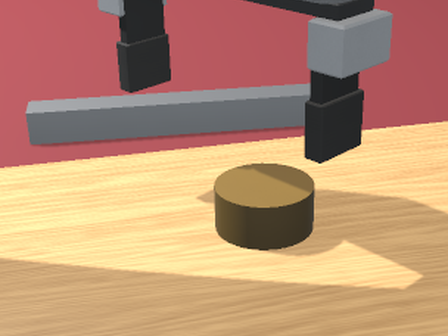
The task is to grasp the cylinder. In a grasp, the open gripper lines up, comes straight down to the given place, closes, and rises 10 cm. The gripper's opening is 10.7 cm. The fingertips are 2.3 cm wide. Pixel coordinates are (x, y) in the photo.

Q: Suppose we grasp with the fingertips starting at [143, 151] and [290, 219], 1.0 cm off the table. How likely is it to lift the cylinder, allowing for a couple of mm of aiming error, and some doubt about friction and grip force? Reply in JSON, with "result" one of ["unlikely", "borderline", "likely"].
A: {"result": "unlikely"}
